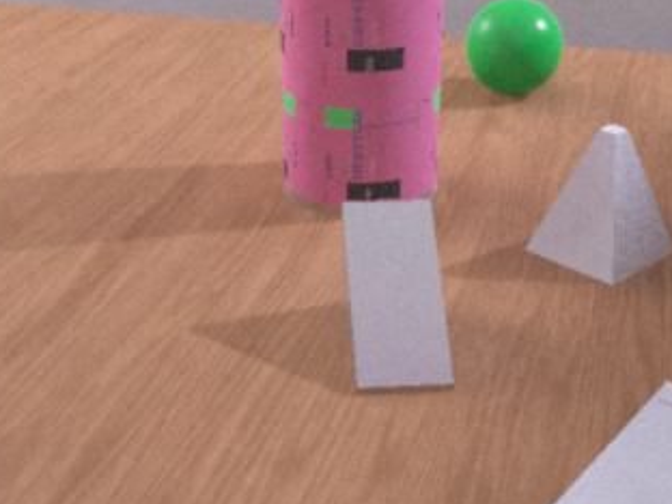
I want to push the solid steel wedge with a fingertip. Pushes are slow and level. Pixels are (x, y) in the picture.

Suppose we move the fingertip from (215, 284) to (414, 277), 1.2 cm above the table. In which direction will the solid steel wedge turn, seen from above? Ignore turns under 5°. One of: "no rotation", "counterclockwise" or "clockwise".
clockwise

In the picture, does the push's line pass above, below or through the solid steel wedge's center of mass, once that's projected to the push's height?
Above it

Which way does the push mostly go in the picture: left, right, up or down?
right
